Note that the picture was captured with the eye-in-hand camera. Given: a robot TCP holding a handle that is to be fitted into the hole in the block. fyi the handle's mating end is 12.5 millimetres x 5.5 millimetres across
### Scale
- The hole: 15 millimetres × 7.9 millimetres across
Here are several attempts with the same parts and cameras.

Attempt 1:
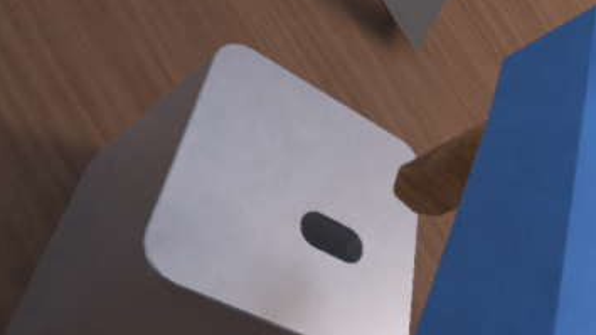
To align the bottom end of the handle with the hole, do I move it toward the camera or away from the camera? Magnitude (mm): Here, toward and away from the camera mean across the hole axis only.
0 mm
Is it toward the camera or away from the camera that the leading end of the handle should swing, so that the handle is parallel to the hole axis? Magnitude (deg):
toward, 7 degrees
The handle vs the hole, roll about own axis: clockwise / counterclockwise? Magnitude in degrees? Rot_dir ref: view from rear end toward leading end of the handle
clockwise, 13 degrees
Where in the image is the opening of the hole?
[332, 237]
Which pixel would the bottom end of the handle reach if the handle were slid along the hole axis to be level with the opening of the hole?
[339, 244]

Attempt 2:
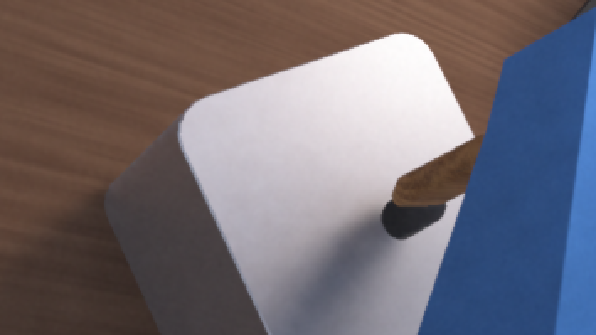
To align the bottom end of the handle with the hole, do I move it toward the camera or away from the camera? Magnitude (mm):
away, 3 mm
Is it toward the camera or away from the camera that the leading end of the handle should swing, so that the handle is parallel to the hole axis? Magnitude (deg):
away, 14 degrees
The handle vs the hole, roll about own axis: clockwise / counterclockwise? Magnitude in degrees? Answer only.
clockwise, 22 degrees
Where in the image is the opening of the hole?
[415, 210]
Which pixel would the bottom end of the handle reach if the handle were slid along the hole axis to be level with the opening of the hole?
[397, 202]

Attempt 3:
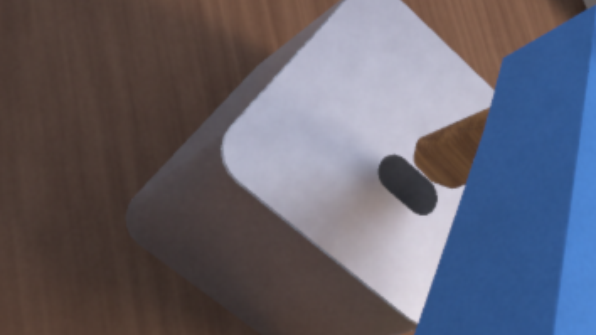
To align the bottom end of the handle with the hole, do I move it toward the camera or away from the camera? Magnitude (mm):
toward, 1 mm
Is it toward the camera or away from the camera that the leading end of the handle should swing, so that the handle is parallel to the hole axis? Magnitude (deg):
0 degrees
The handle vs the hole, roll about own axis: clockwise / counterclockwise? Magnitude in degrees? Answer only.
clockwise, 3 degrees
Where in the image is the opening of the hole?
[408, 184]
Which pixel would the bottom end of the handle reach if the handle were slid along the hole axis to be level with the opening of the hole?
[408, 176]

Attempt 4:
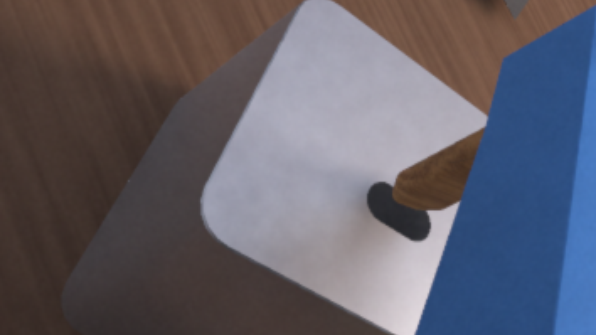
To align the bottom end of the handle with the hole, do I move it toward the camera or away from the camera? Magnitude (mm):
toward, 3 mm
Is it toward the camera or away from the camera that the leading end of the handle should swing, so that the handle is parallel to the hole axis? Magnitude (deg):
away, 1 degree
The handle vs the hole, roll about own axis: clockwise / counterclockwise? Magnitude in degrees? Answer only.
counterclockwise, 13 degrees
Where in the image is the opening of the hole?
[399, 211]
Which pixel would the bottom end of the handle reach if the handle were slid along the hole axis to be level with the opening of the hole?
[406, 198]

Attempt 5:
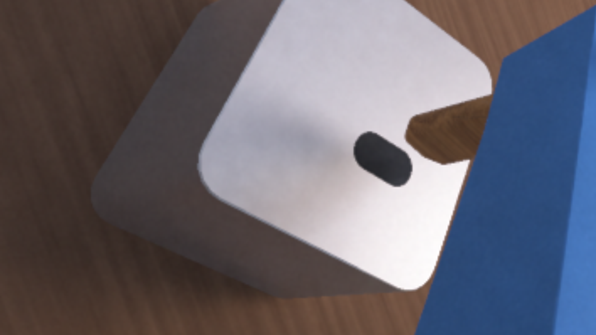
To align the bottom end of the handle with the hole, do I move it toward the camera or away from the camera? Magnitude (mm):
toward, 1 mm
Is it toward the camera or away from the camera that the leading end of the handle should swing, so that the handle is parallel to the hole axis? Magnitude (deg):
toward, 1 degree
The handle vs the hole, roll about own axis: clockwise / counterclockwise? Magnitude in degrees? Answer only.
clockwise, 9 degrees
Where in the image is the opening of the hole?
[383, 159]
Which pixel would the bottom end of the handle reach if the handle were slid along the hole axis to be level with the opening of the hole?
[387, 150]

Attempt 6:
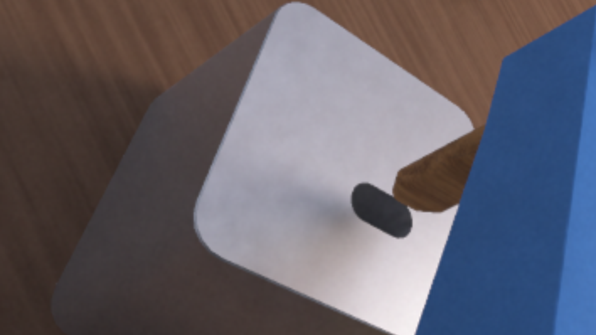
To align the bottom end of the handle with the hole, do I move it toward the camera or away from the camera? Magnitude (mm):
0 mm
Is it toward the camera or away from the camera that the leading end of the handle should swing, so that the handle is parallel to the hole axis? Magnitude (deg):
0 degrees
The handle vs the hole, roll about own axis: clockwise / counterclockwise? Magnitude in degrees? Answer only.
0 degrees
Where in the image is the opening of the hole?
[382, 210]
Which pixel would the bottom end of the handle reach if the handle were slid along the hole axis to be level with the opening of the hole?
[382, 210]

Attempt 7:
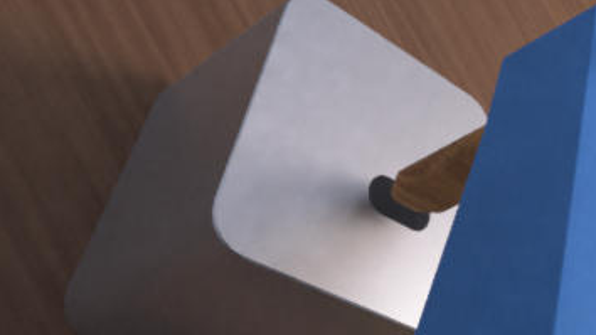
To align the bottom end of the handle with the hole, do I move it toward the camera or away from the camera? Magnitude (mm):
0 mm
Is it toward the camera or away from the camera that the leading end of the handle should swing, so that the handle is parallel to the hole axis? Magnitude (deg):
0 degrees
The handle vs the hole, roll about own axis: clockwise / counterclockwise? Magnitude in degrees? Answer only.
0 degrees
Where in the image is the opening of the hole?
[400, 203]
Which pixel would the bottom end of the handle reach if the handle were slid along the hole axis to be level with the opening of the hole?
[400, 202]

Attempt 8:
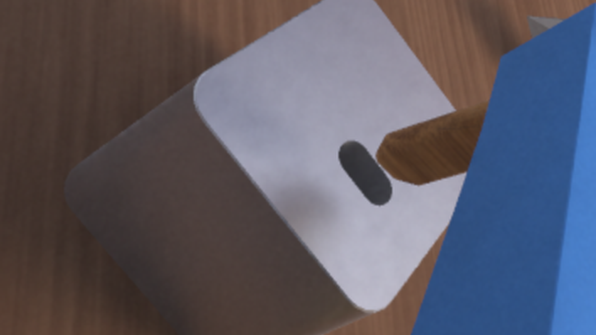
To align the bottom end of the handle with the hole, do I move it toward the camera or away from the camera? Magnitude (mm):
away, 6 mm
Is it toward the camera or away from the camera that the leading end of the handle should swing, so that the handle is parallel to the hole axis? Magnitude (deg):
0 degrees
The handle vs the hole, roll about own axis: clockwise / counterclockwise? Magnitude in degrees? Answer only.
counterclockwise, 18 degrees
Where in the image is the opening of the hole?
[365, 172]
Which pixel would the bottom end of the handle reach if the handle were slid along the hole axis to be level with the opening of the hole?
[348, 186]
